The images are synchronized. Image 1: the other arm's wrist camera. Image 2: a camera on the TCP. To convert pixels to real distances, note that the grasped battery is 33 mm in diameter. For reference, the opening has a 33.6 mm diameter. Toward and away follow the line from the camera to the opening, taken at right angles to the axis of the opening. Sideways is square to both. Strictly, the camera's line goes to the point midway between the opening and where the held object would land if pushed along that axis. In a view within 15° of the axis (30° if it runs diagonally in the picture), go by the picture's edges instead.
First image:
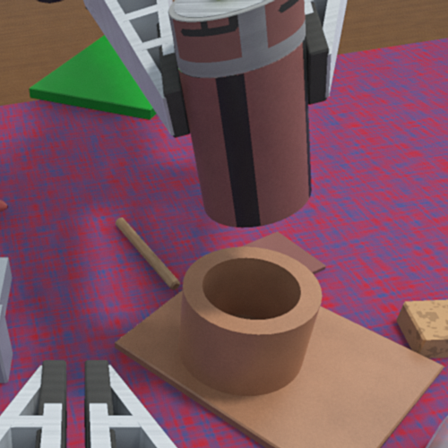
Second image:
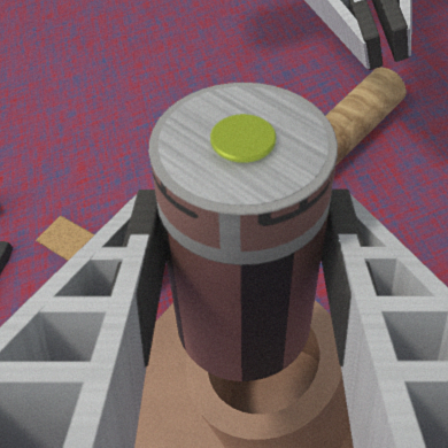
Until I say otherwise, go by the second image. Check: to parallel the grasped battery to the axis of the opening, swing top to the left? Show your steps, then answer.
Leading end at (243, 318)
50 mm back along its center line: (243, 182)
If it were straight, that would be at (182, 186)
The difference has a component of 56.5 px to the right
At about 5.29 px/mm, that's 56.5 / 5.29 = 10.7 mm
Its top leans asin(10.7 / 50) = 12° that way, so its leading end points to the left
Final answer: yes
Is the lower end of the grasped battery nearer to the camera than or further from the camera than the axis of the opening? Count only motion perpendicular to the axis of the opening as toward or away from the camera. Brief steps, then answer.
The second image: leading end at (243, 318), opening at (262, 356)
The first image: leading end at (256, 197), opening at (250, 287)
Let g be the gap along the axis, d the offset away from the second image's camera, and s the offset to the right in the second image
s ≈ -0.2 mm
In the second image it looks 10.2 mm out along the axis: 0.48 g + 0.88 d = 10.2
In the first image it looks 28.5 mm out along the axis: 0.77 g - 0.52 d - 0.36 s = 28.5
Solving: g = 32.7 mm, d = -6.2 mm
Final answer: nearer
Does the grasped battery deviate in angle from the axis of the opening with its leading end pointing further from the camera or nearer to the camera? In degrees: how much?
further, 5°
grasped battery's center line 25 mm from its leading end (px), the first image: (247, 124)
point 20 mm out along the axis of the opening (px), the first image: (259, 240)
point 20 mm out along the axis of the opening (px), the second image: (246, 322)
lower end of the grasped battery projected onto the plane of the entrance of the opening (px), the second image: (270, 375)
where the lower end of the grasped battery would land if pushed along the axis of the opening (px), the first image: (242, 276)
